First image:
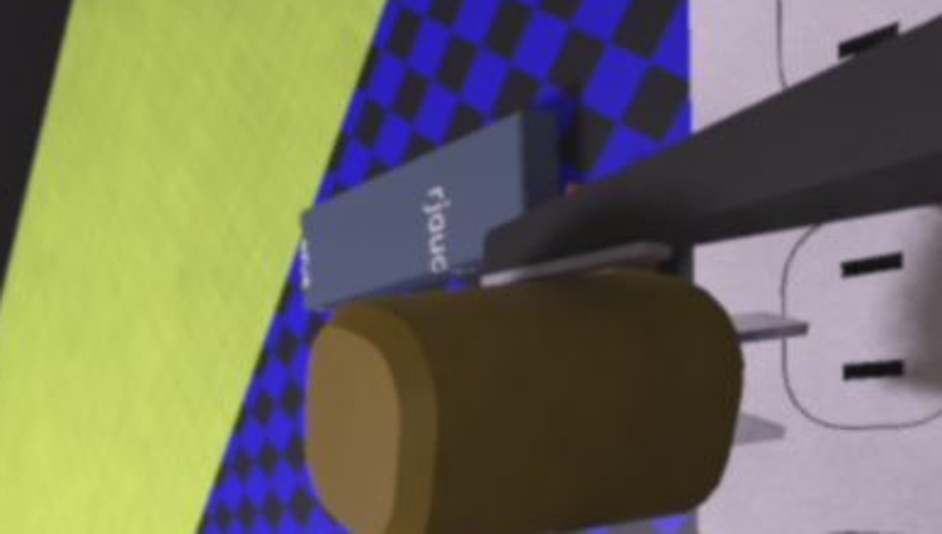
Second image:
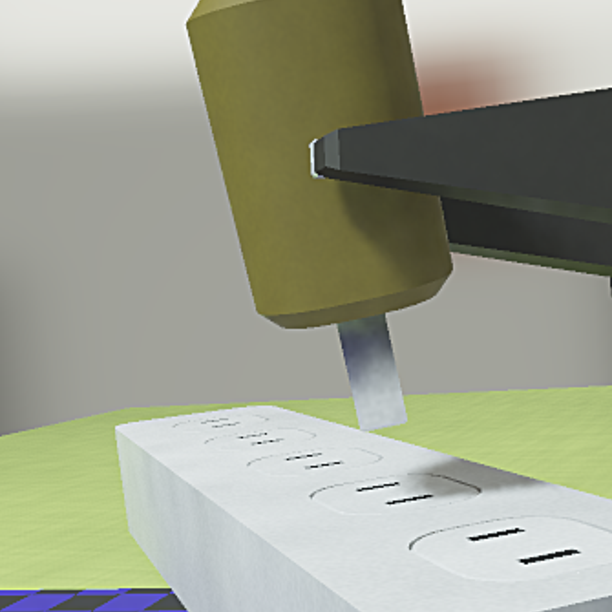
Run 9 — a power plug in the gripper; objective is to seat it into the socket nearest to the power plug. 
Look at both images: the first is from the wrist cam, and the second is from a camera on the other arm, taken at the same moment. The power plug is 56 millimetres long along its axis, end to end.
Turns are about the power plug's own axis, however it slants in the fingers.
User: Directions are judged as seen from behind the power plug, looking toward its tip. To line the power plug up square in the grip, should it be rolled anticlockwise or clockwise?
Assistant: Anticlockwise
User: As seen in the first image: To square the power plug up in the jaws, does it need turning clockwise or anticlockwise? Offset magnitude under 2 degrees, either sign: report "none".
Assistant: Anticlockwise
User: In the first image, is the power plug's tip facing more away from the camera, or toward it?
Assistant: Away
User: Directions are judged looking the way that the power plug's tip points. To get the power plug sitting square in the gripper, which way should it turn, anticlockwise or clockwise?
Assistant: Anticlockwise
